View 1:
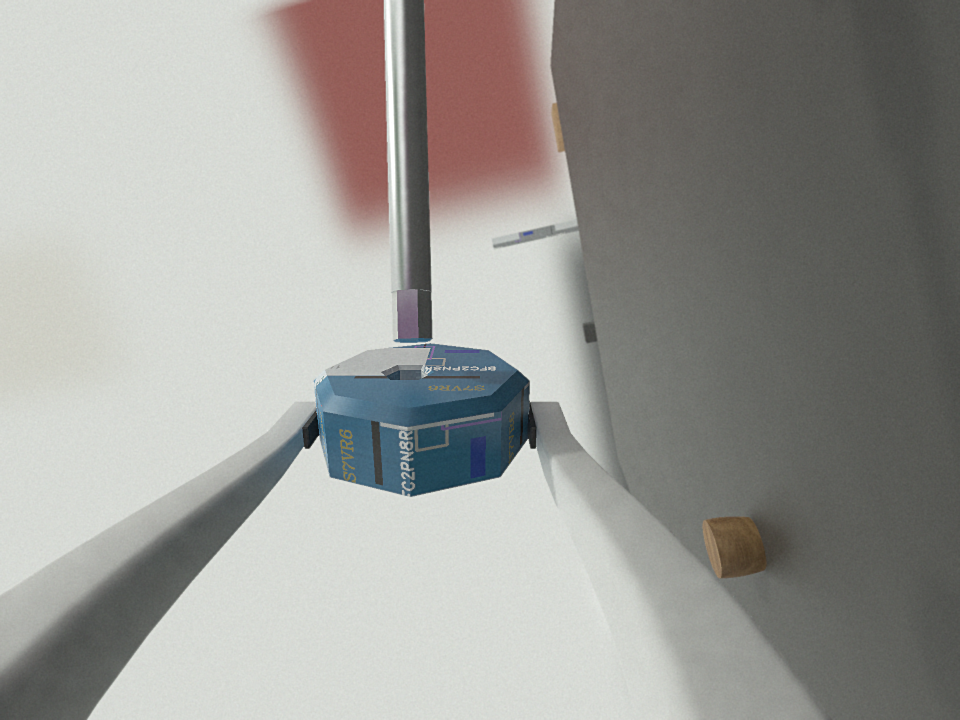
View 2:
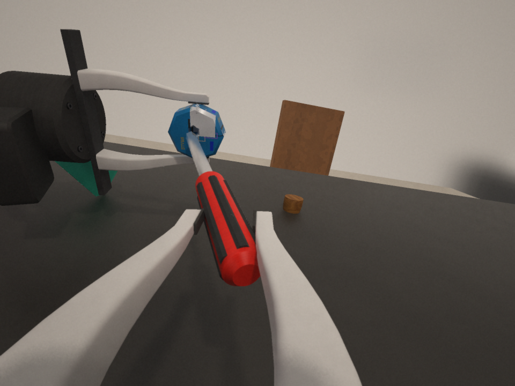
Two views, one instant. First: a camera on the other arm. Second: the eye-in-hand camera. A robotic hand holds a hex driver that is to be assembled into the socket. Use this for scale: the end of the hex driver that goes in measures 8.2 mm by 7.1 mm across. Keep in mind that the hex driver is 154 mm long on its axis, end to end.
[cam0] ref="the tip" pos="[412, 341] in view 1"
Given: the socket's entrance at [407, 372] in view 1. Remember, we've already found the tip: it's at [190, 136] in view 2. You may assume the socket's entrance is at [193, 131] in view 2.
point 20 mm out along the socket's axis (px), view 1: [403, 275]
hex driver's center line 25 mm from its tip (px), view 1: [409, 219]
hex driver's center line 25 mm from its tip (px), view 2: [194, 146]
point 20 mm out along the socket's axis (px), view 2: [187, 140]
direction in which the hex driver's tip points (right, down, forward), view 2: [-0.32, -0.47, 0.82]
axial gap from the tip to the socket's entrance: 6.7 mm
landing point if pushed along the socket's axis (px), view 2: [192, 133]
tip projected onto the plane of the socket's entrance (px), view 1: [414, 373]

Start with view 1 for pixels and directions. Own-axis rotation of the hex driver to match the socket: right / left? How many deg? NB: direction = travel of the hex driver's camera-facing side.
right, 7°

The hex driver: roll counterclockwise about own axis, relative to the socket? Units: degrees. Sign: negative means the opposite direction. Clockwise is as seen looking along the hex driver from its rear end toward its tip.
-7

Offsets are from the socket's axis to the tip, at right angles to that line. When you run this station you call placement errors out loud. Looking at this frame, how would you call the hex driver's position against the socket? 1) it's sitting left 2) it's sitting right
2

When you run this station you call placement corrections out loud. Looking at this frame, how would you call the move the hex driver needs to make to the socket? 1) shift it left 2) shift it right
1

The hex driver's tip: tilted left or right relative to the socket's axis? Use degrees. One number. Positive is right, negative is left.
-1

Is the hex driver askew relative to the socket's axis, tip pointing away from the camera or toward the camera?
toward

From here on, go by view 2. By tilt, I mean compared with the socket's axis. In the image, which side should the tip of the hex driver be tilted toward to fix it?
Right

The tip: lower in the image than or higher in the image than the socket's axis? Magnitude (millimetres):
lower, 1.4 mm

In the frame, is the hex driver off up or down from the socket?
down
